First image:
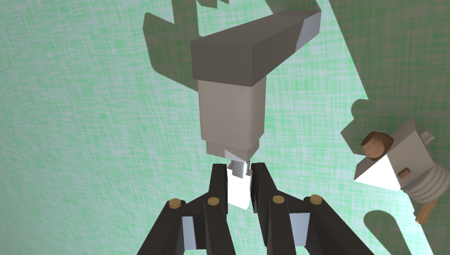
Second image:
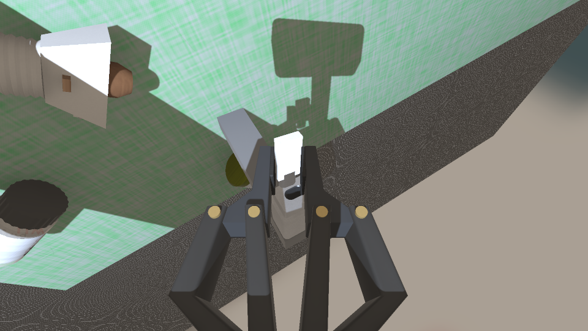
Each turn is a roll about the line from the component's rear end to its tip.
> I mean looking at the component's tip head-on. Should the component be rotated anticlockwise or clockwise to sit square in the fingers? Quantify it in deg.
Anticlockwise, 28°
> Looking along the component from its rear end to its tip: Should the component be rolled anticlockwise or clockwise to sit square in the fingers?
Clockwise
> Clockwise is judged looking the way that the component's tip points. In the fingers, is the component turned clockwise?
No
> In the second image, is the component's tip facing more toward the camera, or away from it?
Away
